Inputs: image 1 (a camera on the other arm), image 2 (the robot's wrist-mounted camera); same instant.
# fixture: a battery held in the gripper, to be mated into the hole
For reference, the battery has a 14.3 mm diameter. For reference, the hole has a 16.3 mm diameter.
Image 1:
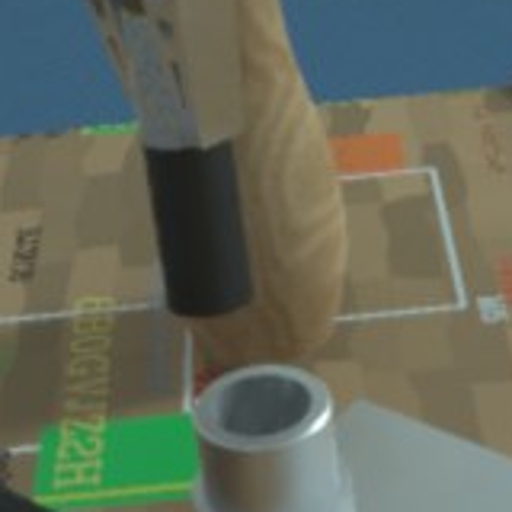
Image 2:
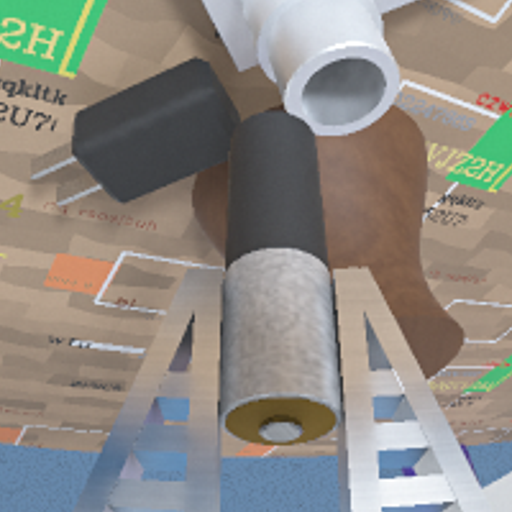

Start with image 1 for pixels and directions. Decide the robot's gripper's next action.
Swing the battery's back end 11 degrees toward the camera, pivoting on its tip. Move the battery 5.8 mm right and 14.5 mm toward the camera. Then slide it straight in.
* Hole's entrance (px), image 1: [261, 404]
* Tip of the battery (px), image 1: [210, 302]
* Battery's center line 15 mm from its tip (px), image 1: [198, 216]
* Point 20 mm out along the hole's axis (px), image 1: [248, 300]
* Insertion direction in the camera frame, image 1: [0.08, 0.85, 0.52]
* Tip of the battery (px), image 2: [273, 143]
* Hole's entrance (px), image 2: [344, 93]
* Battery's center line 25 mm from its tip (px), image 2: [276, 260]
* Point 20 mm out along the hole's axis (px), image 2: [378, 171]
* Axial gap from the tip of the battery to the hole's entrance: 11.2 mm
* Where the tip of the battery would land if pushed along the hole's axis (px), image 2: [260, 100]
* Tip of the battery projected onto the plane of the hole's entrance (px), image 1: [218, 358]
